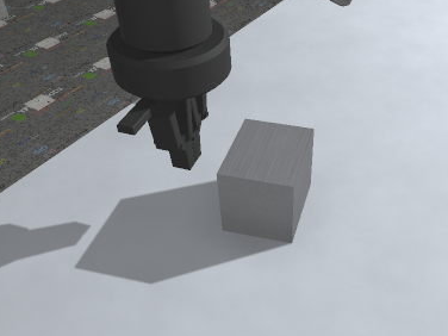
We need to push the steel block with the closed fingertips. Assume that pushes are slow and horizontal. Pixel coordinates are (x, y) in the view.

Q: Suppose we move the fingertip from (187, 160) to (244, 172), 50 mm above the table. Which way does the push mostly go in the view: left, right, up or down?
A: right

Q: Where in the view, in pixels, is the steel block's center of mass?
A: (268, 179)

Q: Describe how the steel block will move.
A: It slides, and turns counterclockwise by about 15° (seen from above).
